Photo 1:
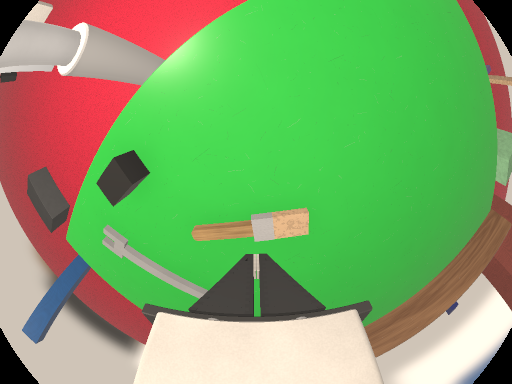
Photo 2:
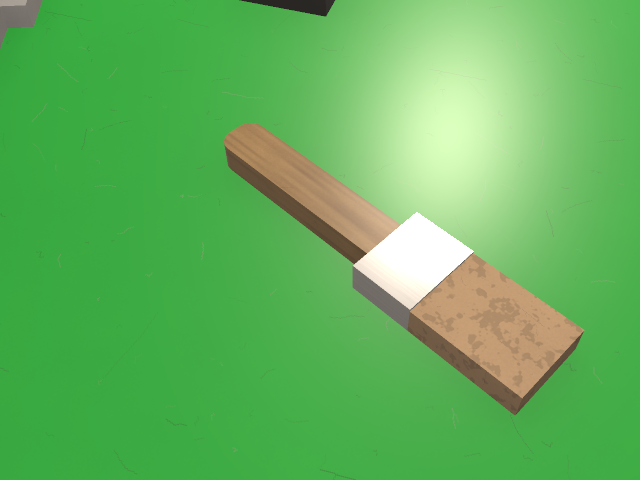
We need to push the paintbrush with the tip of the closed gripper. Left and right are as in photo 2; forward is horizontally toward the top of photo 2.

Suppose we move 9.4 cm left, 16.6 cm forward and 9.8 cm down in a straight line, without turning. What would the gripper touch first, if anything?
The block
